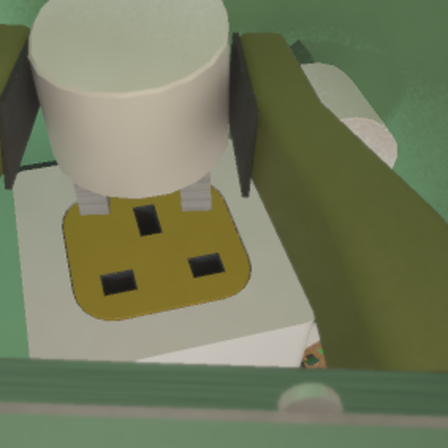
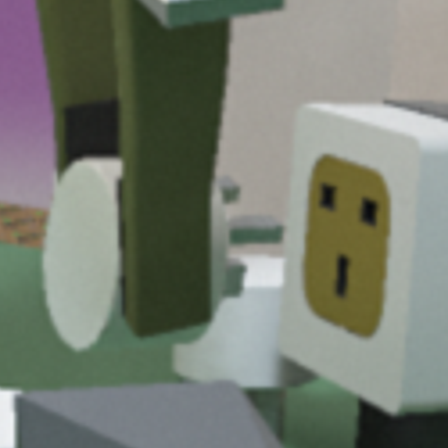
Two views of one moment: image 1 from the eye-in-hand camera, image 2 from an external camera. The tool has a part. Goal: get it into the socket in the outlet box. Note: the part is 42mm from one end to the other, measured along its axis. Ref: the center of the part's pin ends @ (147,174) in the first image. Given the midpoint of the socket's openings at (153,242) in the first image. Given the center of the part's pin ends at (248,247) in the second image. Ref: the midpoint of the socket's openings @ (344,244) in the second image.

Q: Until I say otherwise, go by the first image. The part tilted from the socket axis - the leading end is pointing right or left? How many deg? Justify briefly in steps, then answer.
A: Leading end at (147,174)
30 mm back along its center line: (134,72)
If it were straight, that would be at (147,70)
The difference has a component of 13.7 px left
At about 5.0 px/mm, that's 13.7 / 5.0 = 2.7 mm
Its tail end leans asin(2.7 / 30) = 5° that way, so its leading end points right
So: 5 degrees right
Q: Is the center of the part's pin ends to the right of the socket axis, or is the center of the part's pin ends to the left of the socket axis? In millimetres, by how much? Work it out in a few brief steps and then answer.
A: Leading end at (147,174), socket at (153,242)
Gap along the axis ≈ 25.6 mm
Pushed straight in, it lands at (146,244)
Its miss has a component of 7.2 px left
Scale that way ≈ 3.93 px/mm
Offset = 7.2 / 3.93 = 1.8 mm
So: 1.8 mm left
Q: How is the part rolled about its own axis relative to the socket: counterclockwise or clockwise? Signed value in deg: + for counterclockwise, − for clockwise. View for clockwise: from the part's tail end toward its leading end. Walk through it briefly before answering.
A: Across its leading end, its midline runs from (86,176) to (209,171)
Matched to the socket, that would run from (86,188) to (206,160)
So it's rolled about 14° clockwise
So: -14
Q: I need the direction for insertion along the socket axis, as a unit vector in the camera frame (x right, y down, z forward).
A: [-0.01, 0.77, 0.64]
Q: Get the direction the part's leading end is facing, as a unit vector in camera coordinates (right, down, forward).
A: [0.08, 0.76, 0.65]
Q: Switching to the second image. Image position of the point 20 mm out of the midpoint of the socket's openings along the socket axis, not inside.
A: (267,245)
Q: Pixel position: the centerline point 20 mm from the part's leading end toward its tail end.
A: (169,251)
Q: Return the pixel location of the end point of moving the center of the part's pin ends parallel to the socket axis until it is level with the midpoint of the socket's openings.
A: (348,245)
